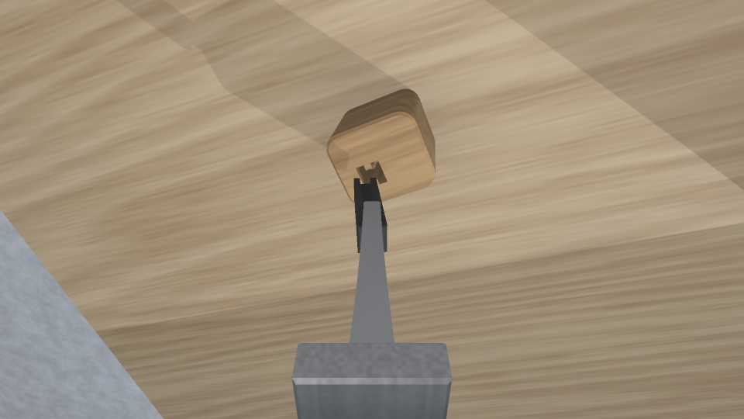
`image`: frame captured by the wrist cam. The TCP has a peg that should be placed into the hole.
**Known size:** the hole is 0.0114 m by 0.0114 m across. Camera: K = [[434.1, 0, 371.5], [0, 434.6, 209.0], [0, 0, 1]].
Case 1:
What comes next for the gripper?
Tilt the peg's back end 8 deg to the left and 11 deg away from the viewer, pivoting on its tip. Roll it 23 deg anticlockwise, as seen from its back end. Move the peg 1.1 mm to the right and 3.4 mm toward the viewer. Then push it straight in.
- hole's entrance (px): (371, 174)
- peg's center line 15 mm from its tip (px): (366, 199)
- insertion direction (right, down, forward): [0.12, -0.48, 0.87]
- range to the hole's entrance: 20.3 cm
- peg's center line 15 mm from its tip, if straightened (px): (360, 203)
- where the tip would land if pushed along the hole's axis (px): (367, 180)
